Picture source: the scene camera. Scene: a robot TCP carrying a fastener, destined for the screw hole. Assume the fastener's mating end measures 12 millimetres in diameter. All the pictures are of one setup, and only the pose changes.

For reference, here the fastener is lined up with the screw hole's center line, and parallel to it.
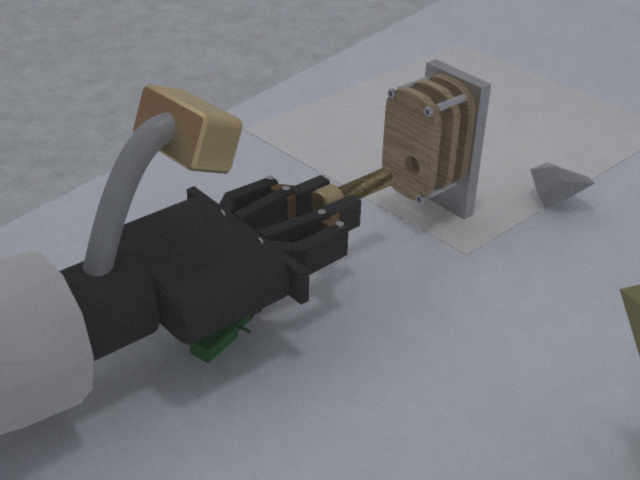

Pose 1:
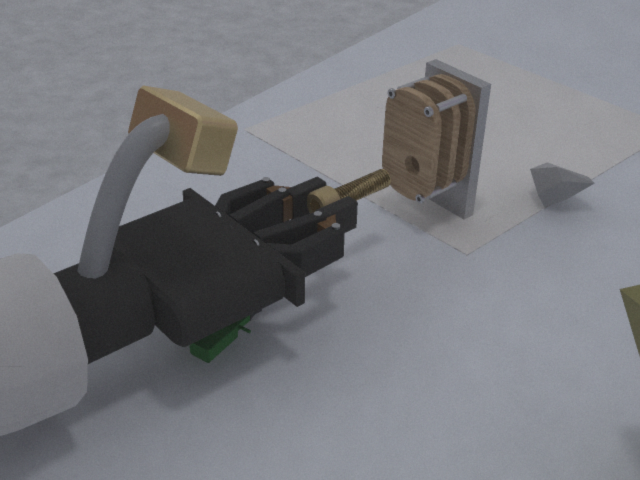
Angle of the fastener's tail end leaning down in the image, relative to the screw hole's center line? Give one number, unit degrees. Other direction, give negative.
0.0
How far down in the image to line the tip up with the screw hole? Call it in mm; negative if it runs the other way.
0.0
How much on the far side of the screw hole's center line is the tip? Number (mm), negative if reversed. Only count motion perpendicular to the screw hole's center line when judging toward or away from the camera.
-0.1
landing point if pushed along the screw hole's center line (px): (412, 165)
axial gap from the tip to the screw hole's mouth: 23.5 mm

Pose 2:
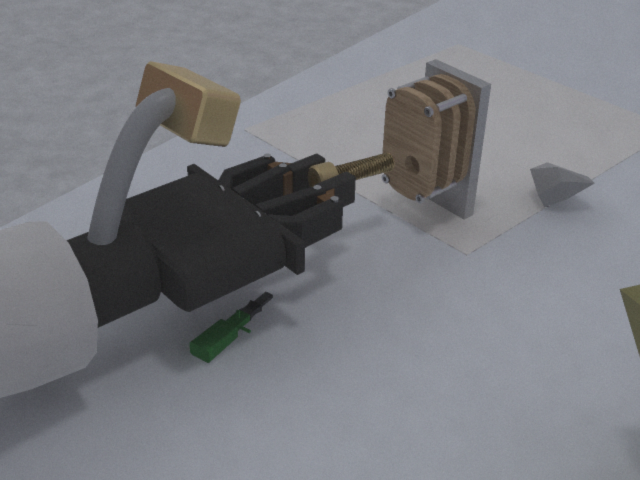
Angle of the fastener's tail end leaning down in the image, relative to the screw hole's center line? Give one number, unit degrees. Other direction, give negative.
-7.1
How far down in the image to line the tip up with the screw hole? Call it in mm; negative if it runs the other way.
7.8
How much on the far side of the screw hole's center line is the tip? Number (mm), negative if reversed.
8.9
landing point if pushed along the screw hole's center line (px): (398, 157)
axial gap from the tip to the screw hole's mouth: 8.0 mm

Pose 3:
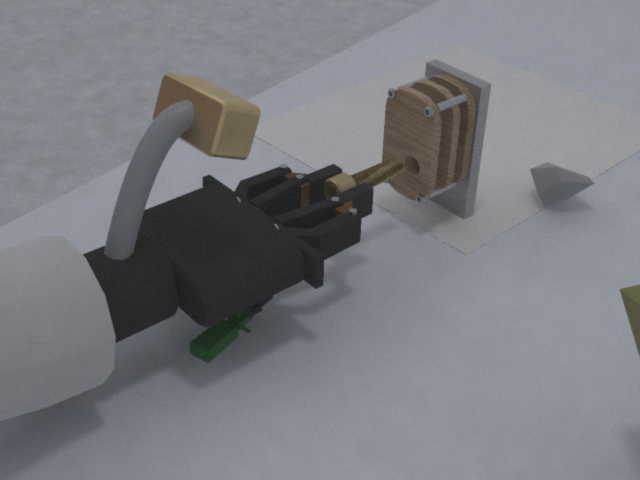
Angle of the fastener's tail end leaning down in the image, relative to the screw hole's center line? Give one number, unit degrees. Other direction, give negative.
0.0
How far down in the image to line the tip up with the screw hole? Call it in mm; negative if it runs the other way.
3.4
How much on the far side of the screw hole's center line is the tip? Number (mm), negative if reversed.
3.8
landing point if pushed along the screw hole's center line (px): (406, 162)
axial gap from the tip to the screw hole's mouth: 6.6 mm

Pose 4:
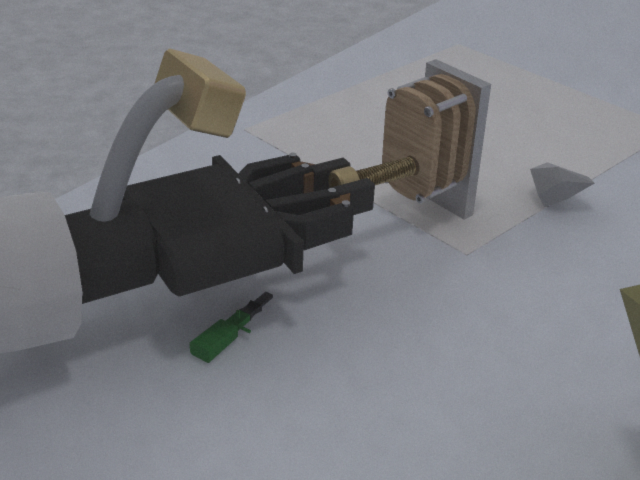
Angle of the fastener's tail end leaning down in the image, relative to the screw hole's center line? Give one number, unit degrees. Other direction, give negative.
-7.4
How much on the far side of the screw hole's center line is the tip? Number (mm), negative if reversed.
0.1
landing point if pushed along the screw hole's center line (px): (412, 165)
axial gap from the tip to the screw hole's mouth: 1.1 mm
